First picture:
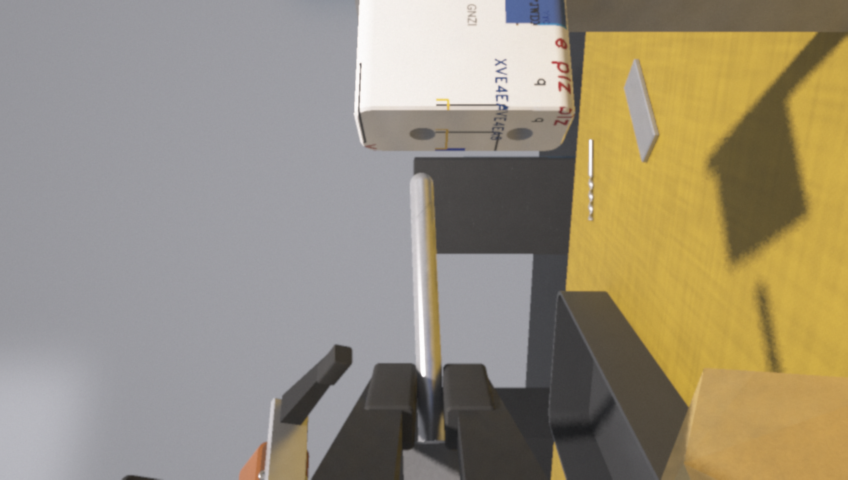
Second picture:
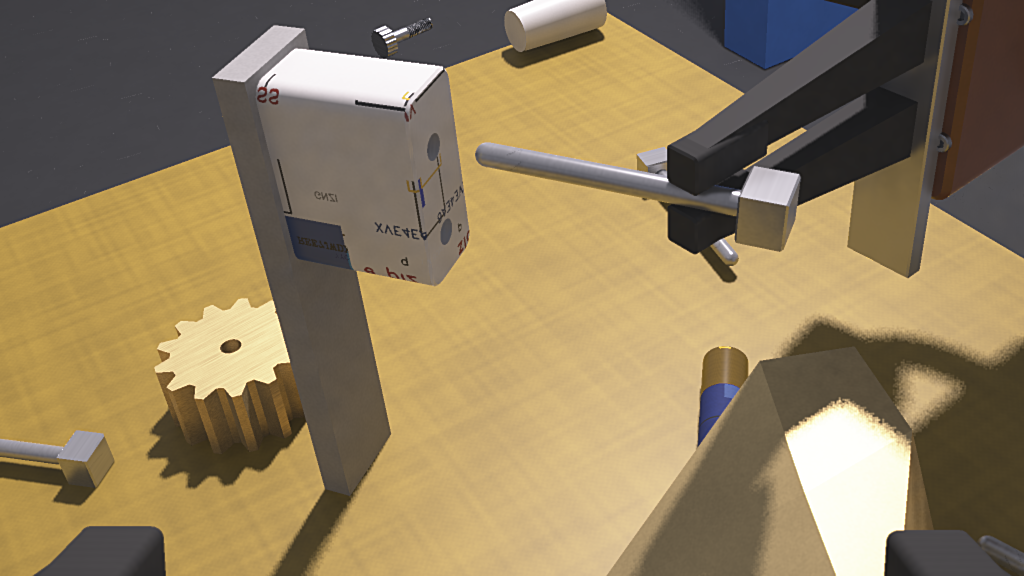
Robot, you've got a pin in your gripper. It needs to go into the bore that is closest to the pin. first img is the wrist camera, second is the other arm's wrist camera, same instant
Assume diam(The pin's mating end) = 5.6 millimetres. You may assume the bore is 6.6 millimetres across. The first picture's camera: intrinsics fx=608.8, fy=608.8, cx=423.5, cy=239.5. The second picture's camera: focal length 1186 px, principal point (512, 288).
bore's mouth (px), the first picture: (422, 134)
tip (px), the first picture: (421, 174)
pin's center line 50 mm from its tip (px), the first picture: (429, 384)
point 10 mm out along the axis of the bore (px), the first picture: (422, 170)
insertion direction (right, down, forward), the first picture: [0.01, -0.95, 0.31]
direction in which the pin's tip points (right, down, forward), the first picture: [-0.04, -0.95, 0.31]
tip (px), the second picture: (476, 152)
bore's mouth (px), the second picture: (433, 147)
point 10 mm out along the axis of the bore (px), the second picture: (472, 153)
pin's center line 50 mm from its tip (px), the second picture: (689, 193)
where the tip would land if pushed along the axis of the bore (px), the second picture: (433, 146)
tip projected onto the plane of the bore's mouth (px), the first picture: (421, 134)
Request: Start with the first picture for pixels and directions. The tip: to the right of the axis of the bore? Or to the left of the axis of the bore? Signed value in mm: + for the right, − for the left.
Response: -0.2
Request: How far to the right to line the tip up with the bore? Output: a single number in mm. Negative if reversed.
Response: 0.2
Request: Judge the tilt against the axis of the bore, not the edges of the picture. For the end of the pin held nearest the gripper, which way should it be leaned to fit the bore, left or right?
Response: left
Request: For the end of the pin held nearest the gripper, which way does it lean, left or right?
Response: right
